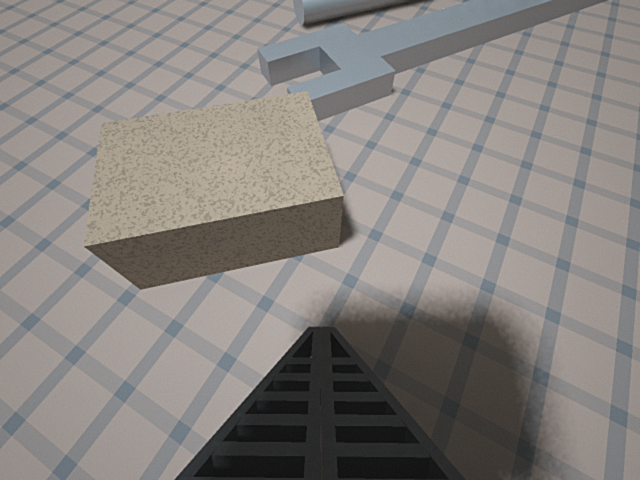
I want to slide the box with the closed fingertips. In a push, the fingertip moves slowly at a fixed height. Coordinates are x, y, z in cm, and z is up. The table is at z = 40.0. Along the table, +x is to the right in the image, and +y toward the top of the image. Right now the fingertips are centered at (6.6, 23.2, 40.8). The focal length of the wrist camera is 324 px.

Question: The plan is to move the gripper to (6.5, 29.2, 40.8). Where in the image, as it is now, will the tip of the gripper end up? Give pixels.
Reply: (317, 167)

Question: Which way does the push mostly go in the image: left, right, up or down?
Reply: up

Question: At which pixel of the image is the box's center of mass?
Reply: (225, 188)

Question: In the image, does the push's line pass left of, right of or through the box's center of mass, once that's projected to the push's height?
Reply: Right of it

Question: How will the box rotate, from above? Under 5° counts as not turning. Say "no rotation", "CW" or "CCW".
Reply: CCW

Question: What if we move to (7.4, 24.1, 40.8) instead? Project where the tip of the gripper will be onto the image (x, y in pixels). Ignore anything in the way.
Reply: (348, 305)

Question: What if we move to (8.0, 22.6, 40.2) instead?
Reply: (372, 366)

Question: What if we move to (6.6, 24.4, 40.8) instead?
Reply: (320, 294)

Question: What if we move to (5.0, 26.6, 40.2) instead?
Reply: (272, 238)

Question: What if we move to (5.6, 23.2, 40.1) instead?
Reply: (285, 342)
